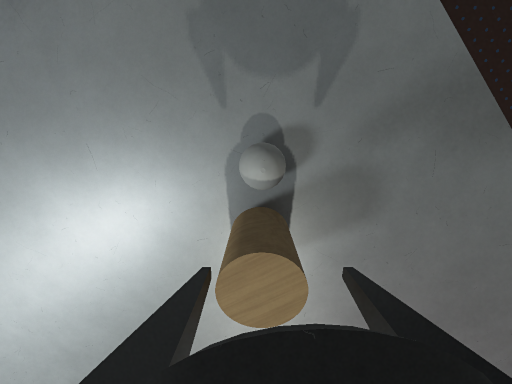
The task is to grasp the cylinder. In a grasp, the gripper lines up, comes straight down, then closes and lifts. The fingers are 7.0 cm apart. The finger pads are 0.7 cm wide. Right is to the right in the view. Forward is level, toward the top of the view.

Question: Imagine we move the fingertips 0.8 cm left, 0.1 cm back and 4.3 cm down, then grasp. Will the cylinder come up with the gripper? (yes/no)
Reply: no
